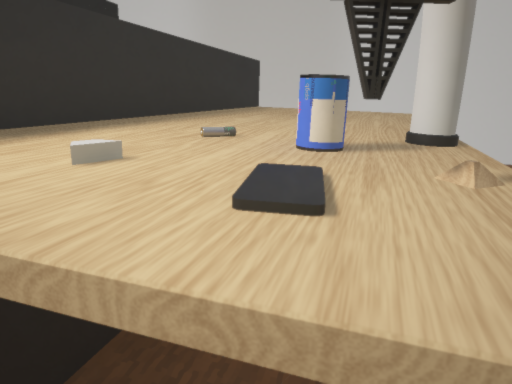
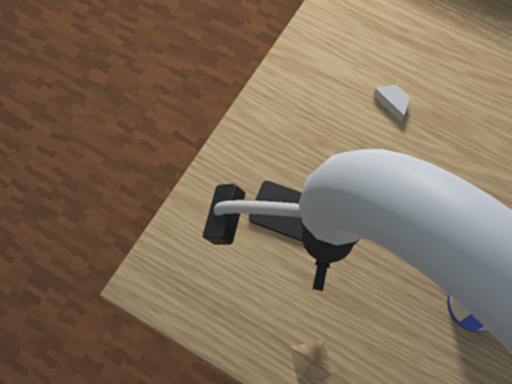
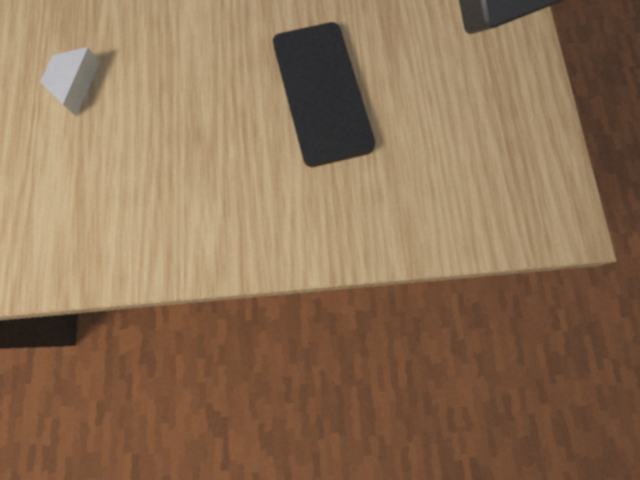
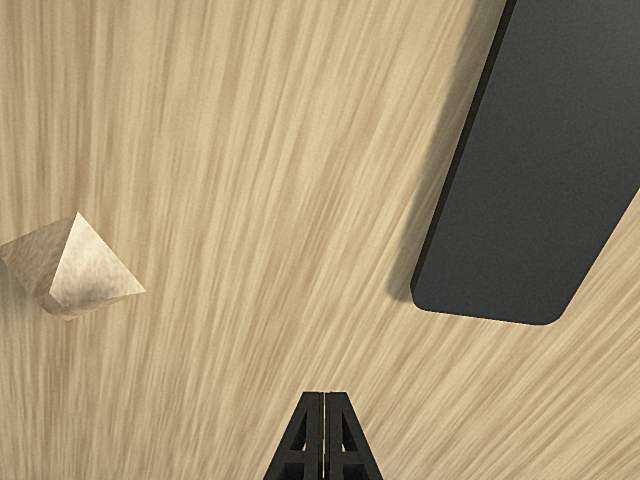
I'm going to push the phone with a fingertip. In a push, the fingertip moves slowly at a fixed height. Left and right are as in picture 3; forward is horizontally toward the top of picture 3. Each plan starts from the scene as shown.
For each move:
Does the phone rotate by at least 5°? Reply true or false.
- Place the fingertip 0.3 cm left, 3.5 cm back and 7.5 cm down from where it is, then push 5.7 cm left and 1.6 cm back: true
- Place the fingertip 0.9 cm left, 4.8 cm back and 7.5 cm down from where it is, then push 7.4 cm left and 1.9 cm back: true
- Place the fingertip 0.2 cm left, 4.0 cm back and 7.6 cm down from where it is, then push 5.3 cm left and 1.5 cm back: true
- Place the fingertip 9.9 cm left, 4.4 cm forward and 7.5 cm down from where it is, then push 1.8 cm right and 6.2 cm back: false
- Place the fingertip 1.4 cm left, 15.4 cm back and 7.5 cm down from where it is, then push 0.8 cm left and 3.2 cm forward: false
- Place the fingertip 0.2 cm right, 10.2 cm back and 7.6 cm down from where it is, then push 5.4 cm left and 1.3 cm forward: true
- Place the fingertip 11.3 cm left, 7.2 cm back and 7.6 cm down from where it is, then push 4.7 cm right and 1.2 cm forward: true
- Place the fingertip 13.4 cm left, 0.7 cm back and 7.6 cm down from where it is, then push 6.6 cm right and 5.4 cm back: true
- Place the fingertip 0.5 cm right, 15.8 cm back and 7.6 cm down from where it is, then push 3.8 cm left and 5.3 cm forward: false
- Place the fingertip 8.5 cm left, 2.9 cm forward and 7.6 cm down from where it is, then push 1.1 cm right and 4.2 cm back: false
